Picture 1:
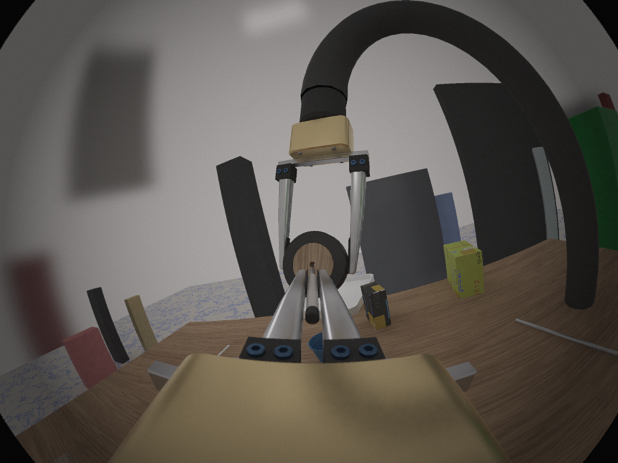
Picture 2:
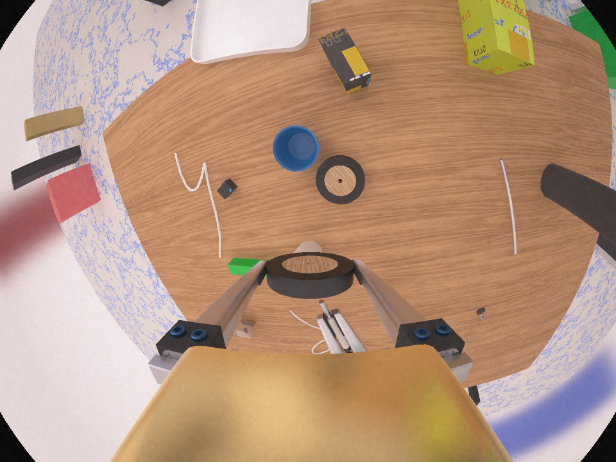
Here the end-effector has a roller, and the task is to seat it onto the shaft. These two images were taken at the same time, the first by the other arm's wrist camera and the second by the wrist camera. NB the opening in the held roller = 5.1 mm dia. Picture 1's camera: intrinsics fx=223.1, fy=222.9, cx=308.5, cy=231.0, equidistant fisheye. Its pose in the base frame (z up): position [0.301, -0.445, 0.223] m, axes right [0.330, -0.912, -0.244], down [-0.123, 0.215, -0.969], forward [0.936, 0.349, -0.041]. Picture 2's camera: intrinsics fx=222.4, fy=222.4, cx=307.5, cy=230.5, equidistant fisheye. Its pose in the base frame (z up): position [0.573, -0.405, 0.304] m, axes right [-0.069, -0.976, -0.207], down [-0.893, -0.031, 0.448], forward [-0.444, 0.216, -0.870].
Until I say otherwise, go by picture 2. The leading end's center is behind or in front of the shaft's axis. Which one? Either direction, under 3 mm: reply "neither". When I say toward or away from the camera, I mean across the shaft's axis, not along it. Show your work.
Picture 2: leading end at [310, 280], shaft at [321, 301]
Picture 1: leading end at [312, 264], shaft at [312, 269]
Let g be the gap along the axis, d the offset away from picture 2's camera, and s the offset to the right in picture 2
s ≈ 0.2 mm
In picture 2 it looks 16.6 mm out along the axis: 0.73 g + 0.68 d = 16.6
In picture 1 it looks 4.2 mm out along the axis: 0.3 g - 0.93 d - 0.23 s = 4.2
Solving: g = 20.8 mm, d = 2.1 mm
Final answer: neither

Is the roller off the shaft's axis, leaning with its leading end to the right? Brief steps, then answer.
Leading end at [310, 280]
10 mm back along its center line: [310, 266]
If it were straight, that would be at [304, 269]
The difference has a component of 6.4 px to the right
At about 1.49 px/mm, that's 6.4 / 1.49 = 4.3 mm
Its rear end leans asin(4.3 / 10) = 25° that way, so its leading end points to the left
Final answer: No

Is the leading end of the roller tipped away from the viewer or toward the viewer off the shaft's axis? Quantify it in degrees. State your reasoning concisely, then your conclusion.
Leading end at [310, 280]
10 mm back along its center line: [310, 266]
If it were straight, that would be at [304, 269]
The difference has a component of 1.6 px away from the viewer
At about 0.83 px/mm, that's 1.6 / 0.83 = 1.9 mm
Its rear end leans asin(1.9 / 10) = 11° that way, so its leading end points toward the viewer
Final answer: Toward, 11 degrees
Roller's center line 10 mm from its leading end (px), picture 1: [316, 264]
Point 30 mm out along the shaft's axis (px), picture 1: [312, 259]
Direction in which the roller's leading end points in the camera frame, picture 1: [-0.38, -0.17, -0.91]
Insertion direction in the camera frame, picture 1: [-0.02, 0.13, -0.99]
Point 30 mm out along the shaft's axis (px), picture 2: [305, 272]
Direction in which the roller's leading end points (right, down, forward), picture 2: [0.01, 0.99, 0.17]
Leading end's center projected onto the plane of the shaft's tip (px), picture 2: [320, 299]
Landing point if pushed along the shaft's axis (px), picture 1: [312, 271]
